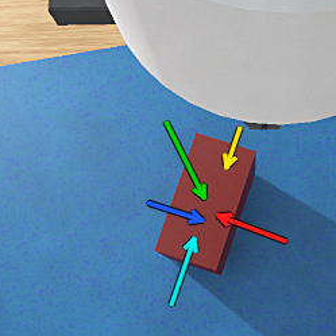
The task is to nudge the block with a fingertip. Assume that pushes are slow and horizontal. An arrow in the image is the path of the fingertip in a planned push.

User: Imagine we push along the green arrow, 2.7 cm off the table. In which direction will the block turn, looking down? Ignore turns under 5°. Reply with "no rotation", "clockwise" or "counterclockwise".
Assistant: clockwise
